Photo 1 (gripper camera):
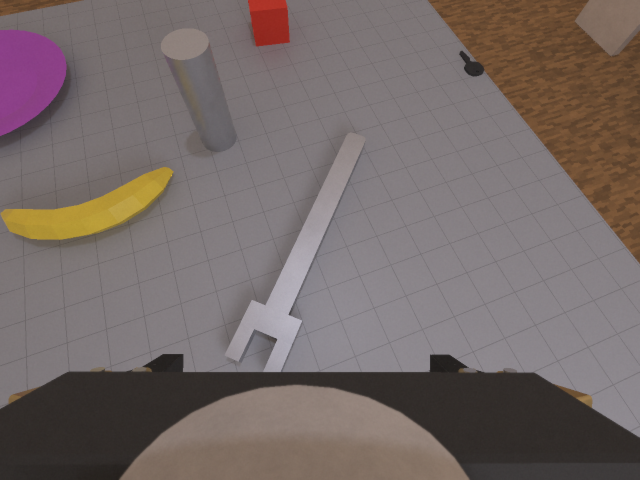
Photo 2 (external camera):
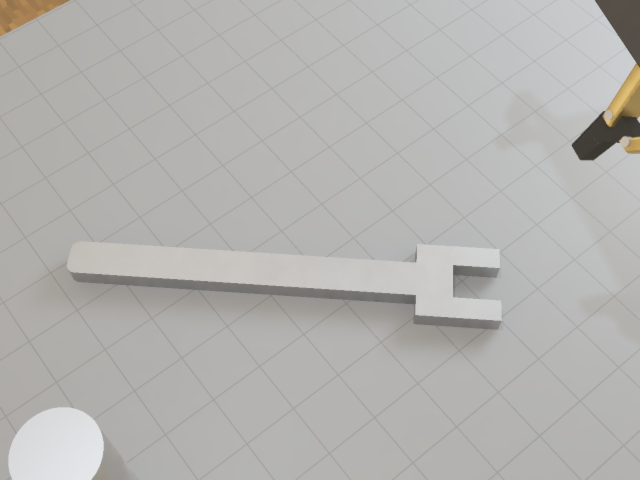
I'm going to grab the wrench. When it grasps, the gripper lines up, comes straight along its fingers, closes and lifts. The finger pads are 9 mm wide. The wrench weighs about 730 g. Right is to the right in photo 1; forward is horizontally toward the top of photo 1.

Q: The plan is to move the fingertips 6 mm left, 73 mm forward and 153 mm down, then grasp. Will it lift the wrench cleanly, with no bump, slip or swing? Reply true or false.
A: false

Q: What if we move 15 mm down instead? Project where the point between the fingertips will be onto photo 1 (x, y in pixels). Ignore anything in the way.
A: (307, 367)

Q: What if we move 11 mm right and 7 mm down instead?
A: (332, 365)

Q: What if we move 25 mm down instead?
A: (308, 368)
